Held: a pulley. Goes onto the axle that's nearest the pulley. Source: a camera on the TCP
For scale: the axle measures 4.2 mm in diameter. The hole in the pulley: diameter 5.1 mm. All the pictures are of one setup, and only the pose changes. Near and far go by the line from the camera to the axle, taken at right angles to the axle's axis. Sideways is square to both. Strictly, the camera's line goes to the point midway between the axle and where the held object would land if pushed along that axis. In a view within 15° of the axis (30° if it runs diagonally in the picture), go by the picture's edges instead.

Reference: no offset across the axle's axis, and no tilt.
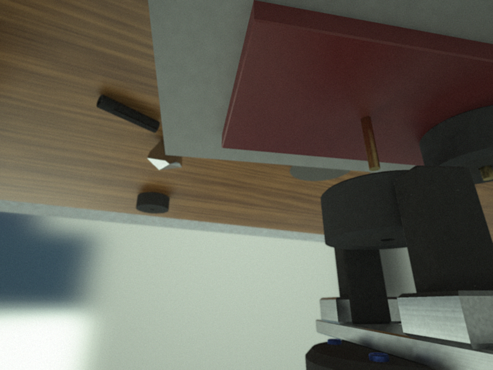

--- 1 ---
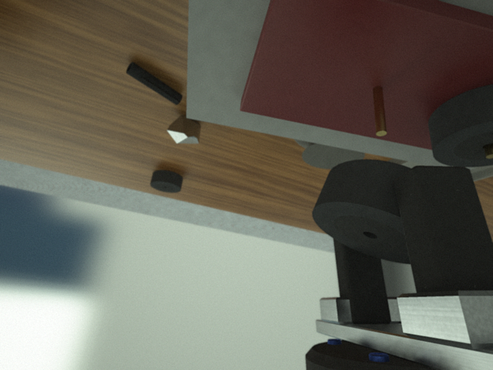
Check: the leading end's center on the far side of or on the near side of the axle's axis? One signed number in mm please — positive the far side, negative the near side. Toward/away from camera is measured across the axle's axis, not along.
-2
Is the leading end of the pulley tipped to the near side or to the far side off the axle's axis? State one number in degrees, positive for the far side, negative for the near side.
11
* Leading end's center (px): (384, 193)
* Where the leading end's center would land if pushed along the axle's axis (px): (379, 131)
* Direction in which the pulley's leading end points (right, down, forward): [0.45, -0.82, 0.37]
